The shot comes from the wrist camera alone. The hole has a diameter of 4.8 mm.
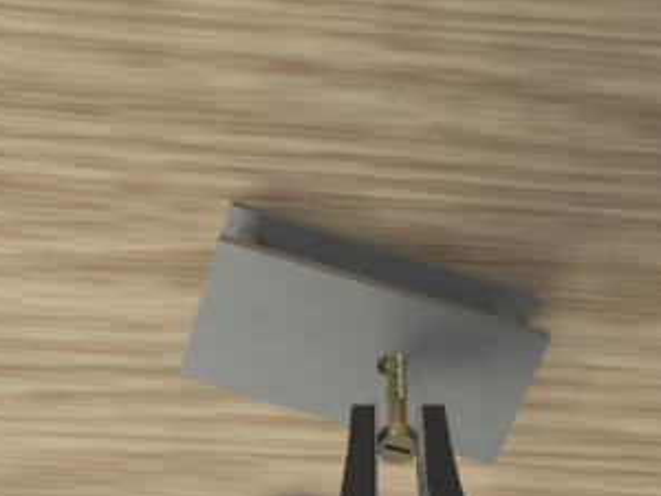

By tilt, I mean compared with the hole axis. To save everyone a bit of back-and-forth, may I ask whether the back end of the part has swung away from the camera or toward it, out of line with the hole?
Away
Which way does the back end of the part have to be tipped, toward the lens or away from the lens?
Toward the lens
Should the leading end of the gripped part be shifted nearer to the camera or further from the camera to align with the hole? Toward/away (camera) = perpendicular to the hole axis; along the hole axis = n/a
Further
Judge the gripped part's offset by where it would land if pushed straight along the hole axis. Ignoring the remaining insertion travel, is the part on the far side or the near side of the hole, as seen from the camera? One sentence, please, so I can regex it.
It is on the near side.
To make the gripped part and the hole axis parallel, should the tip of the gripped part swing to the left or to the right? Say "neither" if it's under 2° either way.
neither
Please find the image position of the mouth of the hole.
[387, 365]
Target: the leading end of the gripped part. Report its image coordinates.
[396, 360]
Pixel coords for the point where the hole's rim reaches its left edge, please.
[376, 366]
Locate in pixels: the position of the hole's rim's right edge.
[399, 365]
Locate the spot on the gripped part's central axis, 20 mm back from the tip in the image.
[397, 416]
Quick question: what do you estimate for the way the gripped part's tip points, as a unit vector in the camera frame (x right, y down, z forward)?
[0.01, -0.43, 0.90]
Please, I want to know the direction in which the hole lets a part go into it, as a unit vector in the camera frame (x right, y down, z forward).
[0.00, -0.39, 0.92]
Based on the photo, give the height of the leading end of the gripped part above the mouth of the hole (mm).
0.2
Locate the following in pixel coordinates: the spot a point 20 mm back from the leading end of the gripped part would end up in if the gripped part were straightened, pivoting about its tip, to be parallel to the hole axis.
[398, 412]
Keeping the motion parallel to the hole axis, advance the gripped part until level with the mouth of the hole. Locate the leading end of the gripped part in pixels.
[396, 359]
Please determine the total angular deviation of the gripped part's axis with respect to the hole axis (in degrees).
3
